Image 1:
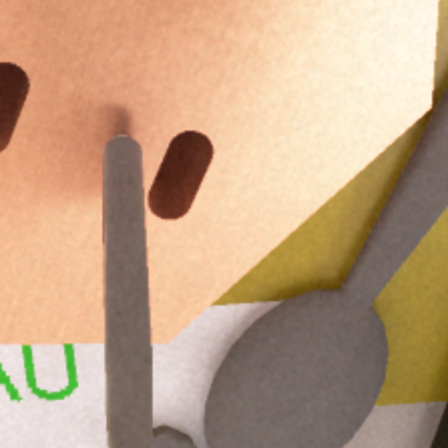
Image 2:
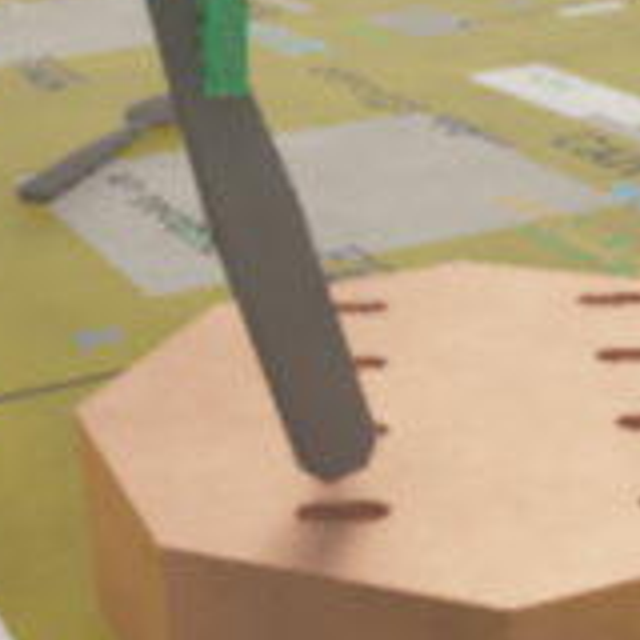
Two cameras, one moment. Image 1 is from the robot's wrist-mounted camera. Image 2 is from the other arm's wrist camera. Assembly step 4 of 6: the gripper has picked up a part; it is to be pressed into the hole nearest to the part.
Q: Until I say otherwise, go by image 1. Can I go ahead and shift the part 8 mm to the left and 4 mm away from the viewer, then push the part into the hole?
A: No. That move goes the wrong way. Swing the part's back end 2 degrees to the left and 16 degrees toward the viewer, pivoting on its leading end. Twist it 20 degrees clockwise, as seen from its back end. Move the part 8 mm to the right and 4 mm away from the viewer. Then slide it straight in.
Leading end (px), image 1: [121, 157]
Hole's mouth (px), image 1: [180, 176]
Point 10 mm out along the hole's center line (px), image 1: [181, 204]
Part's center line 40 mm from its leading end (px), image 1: [128, 365]
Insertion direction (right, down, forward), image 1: [0.06, -0.42, 0.90]
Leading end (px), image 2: [345, 471]
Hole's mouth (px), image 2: [342, 511]
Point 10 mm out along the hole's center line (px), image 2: [340, 447]
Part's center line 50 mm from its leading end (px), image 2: [236, 166]
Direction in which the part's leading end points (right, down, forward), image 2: [0.29, 0.80, 0.52]
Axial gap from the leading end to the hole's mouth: 2 mm
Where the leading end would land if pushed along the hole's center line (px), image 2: [346, 483]
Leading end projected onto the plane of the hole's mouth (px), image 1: [121, 152]
